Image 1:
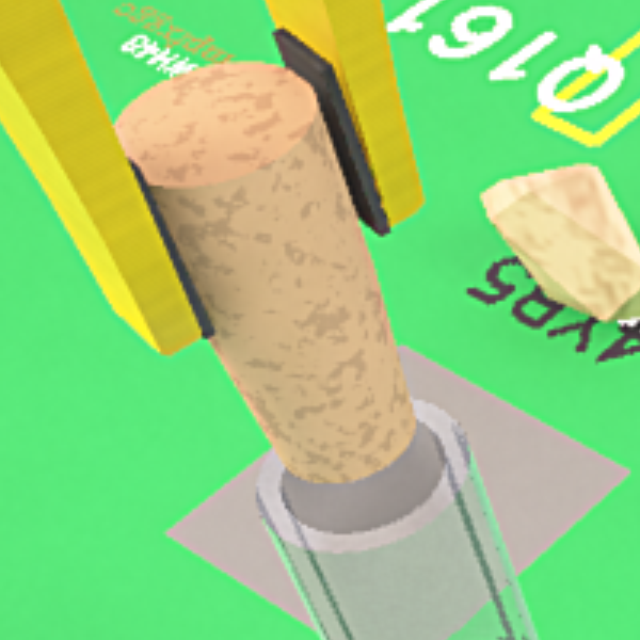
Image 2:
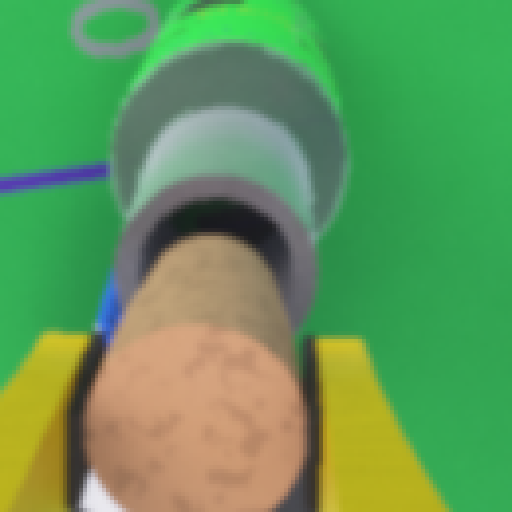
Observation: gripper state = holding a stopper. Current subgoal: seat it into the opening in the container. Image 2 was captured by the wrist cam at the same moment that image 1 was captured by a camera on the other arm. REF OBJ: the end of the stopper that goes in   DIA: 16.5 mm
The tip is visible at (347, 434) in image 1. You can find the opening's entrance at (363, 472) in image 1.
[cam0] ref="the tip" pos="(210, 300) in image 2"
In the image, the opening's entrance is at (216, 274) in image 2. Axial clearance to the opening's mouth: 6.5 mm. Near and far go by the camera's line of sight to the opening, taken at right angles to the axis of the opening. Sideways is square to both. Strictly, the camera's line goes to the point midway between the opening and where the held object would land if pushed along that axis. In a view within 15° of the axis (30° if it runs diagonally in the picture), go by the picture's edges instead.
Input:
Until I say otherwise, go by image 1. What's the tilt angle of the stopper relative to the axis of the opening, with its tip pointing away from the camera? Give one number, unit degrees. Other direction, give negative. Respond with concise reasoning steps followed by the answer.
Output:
Tip at (347, 434)
30 mm back along its center line: (245, 197)
If it were straight, that would be at (249, 201)
The difference has a component of 5.8 px away from the camera
At about 6.99 px/mm, that's 5.8 / 6.99 = 0.8 mm
Its back end leans asin(0.8 / 30) = 2° that way, so its tip points toward the camera
So: -2
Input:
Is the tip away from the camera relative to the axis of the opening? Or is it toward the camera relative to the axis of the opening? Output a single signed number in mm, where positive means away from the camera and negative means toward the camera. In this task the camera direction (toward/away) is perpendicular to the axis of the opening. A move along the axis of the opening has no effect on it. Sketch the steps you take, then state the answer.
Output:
Image 1: tip at (347, 434), opening at (363, 472)
Image 2: tip at (210, 300), opening at (216, 274)
Let g be the gap along the axis, d the offset away from image 1's camera, and s the offset to the right in image 1
s ≈ 0.0 mm
In image 1 it looks 4.0 mm out along the axis: 0.72 g + 0.69 d = 4.0
In image 2 it looks 2.7 mm out along the axis: 0.28 g - 0.94 d + 0.2 s = 2.7
Solving: g = 6.5 mm, d = -0.9 mm
So: -0.9
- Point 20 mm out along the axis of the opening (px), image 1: (303, 330)
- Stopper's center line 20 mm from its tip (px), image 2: (203, 360)
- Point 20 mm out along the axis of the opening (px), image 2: (209, 334)
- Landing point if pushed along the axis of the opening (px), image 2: (213, 282)
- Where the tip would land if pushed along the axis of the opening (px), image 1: (365, 478)
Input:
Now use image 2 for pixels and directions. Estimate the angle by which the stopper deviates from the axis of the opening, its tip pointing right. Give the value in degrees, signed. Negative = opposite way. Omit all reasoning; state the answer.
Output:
0
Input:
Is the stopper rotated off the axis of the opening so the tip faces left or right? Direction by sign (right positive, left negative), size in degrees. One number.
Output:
0
